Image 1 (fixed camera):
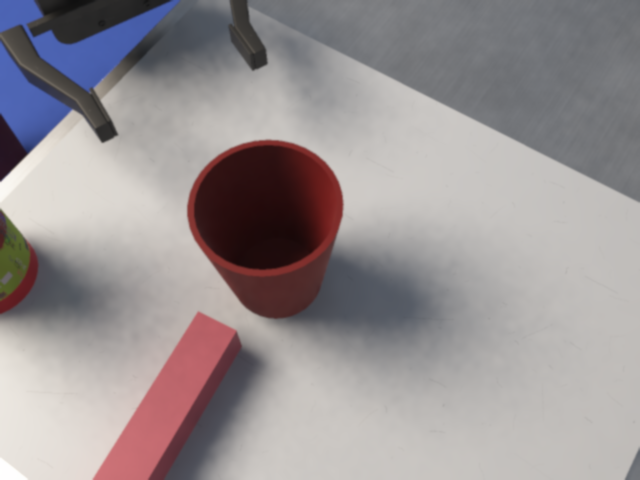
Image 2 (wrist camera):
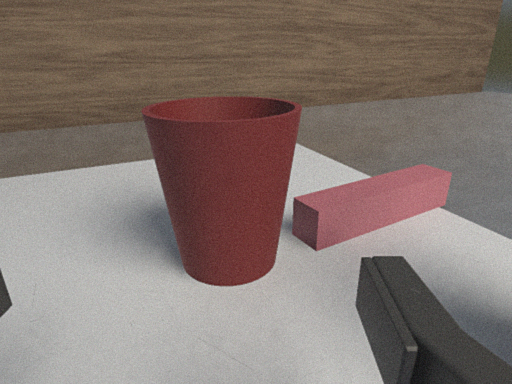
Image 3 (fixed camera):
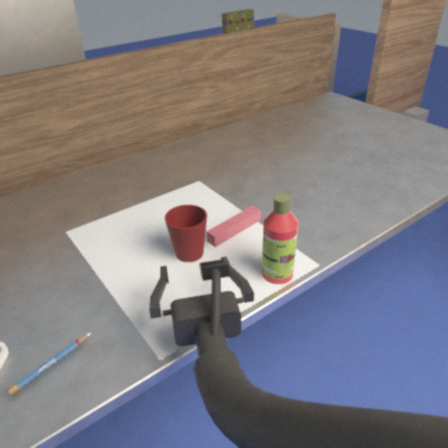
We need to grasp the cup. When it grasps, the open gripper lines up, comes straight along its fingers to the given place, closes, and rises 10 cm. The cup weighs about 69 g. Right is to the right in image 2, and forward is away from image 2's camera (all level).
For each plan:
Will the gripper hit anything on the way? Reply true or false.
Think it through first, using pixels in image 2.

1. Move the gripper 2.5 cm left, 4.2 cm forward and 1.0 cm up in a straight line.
Path of the gripper's tip: (180, 281) to (133, 187)
Height above the table: 6.3 cm to 7.3 cm
Nothing is in the way.
Answer: false
